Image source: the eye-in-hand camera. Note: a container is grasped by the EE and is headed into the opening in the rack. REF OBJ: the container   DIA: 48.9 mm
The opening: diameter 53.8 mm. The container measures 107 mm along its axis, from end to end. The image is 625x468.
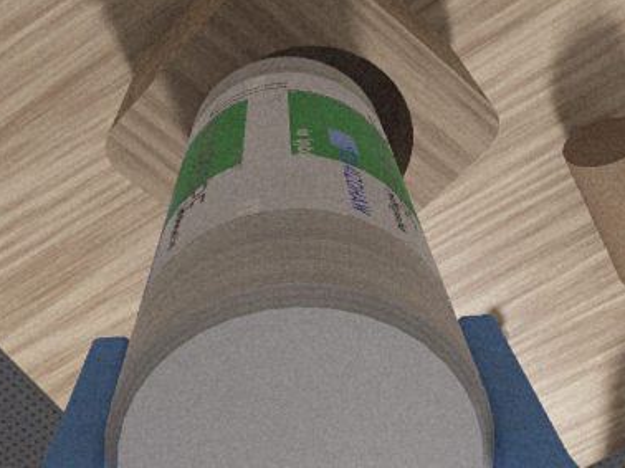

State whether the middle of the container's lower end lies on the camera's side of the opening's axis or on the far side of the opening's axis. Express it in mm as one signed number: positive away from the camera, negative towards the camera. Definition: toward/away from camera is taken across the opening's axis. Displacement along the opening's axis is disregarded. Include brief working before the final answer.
Leading end at (286, 147), opening at (310, 143)
Gap along the axis ≈ 3.1 mm
Pushed straight in, it lands at (286, 141)
Its miss has a component of 3.9 px towards the camera
Scale that way ≈ 3.47 px/mm
Offset = 3.9 / 3.47 = 1.1 mm
So: -1.1

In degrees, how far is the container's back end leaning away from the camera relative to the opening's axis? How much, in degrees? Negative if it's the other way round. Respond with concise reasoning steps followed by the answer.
Leading end at (286, 147)
50 mm back along its center line: (290, 242)
If it were straight, that would be at (294, 260)
The difference has a component of 18.6 px towards the camera
At about 4.38 px/mm, that's 18.6 / 4.38 = 4.2 mm
Its back end leans asin(4.2 / 50) = 5° that way, so its leading end points away from the camera
So: -5

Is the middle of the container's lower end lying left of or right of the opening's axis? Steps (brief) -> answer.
Leading end at (286, 147), opening at (310, 143)
Gap along the axis ≈ 3.1 mm
Pushed straight in, it lands at (286, 141)
Its miss has a component of 23.9 px left
Scale that way ≈ 3.85 px/mm
Offset = 23.9 / 3.85 = 6.2 mm
So: Left
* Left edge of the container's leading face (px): (199, 155)
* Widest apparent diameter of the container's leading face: 175 px
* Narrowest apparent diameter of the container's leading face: 163 px
